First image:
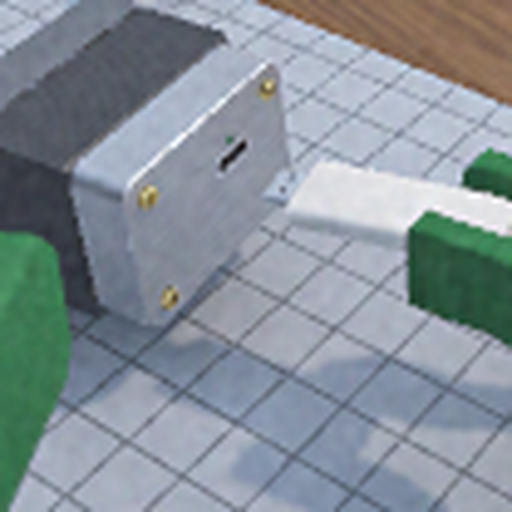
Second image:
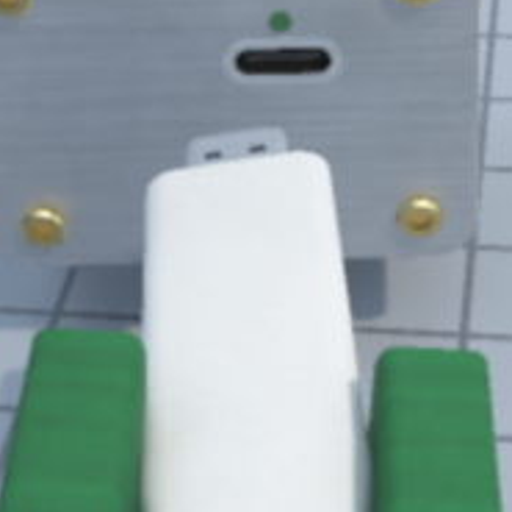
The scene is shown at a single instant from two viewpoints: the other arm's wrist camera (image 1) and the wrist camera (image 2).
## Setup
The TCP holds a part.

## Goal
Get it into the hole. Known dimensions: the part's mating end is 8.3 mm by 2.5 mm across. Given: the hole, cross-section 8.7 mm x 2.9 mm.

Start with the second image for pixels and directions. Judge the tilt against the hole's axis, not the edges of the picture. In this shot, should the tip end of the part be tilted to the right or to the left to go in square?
It should be tilted to the right.

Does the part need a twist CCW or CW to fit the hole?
It needs a 5° twist CW.

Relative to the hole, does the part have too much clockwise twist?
No.

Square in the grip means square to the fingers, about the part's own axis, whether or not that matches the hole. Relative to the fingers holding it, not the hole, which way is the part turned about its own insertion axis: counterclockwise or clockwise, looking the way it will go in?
Counterclockwise

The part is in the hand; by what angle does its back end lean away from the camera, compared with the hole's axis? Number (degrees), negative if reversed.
-5

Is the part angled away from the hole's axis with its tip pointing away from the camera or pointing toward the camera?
Away

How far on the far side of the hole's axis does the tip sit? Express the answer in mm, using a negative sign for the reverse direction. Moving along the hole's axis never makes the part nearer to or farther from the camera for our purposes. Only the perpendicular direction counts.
+0.6
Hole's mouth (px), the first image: (232, 155)
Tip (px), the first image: (273, 185)
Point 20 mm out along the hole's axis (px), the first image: (319, 186)
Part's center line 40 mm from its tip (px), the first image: (465, 227)
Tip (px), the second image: (236, 144)
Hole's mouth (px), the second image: (283, 61)
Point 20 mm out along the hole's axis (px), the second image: (275, 200)
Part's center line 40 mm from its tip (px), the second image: (255, 470)
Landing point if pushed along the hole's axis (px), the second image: (243, 64)
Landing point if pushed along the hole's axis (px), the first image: (221, 167)

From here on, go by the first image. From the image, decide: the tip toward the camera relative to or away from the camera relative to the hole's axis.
Toward

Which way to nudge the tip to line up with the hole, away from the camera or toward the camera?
Away
